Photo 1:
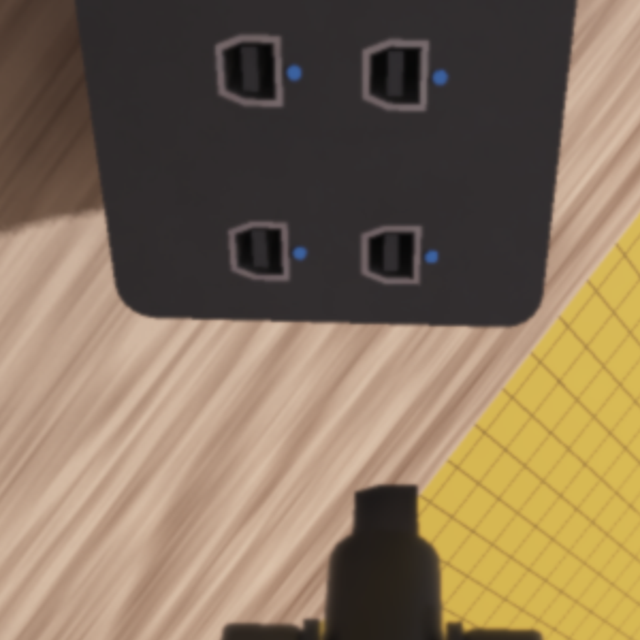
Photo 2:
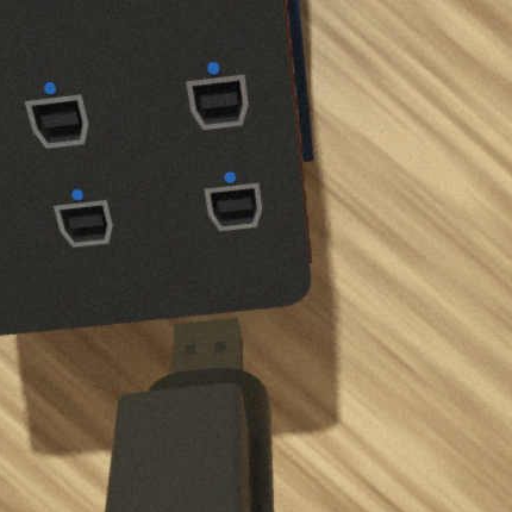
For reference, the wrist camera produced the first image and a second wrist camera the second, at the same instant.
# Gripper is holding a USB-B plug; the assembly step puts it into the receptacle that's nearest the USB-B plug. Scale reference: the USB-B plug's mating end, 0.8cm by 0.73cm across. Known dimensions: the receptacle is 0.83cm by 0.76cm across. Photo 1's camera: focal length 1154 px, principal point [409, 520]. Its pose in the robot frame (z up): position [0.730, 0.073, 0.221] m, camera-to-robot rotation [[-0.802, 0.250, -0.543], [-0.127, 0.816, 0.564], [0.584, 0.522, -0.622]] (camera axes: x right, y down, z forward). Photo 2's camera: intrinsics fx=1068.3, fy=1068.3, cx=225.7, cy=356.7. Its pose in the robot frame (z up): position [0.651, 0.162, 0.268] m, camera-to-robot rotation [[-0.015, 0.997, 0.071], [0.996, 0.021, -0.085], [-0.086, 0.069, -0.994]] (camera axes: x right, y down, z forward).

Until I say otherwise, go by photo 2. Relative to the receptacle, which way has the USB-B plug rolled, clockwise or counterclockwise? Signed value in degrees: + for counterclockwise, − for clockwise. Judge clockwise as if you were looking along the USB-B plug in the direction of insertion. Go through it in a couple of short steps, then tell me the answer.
Across its leading end, its midline runs from [179, 345] to [242, 339]
Matched to the receptacle, that would run from [179, 345] to [242, 339]
So it's rolled about 0°
=> 0

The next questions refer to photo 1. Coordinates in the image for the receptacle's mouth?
[391, 255]

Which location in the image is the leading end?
[385, 510]

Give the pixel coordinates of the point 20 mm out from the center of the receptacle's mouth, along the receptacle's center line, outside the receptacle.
[389, 314]

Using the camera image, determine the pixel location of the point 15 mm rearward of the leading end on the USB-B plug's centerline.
[383, 596]

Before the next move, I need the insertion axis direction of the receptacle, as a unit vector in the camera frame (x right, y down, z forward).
[0.00, -0.63, 0.78]

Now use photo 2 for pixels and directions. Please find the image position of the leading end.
[210, 342]

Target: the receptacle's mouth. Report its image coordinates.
[218, 103]

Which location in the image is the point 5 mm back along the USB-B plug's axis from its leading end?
[209, 367]

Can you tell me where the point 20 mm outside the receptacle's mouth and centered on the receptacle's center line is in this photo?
[217, 159]

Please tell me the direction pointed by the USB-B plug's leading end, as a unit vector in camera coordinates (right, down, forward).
[0.01, -0.63, 0.77]

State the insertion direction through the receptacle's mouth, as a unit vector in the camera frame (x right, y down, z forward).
[0.01, -0.63, 0.77]

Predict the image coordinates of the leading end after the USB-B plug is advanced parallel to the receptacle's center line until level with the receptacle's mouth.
[218, 102]

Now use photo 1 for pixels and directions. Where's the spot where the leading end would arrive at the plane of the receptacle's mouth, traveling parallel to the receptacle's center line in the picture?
[391, 255]

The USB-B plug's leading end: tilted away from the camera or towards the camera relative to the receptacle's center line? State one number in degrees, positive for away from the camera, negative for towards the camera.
0
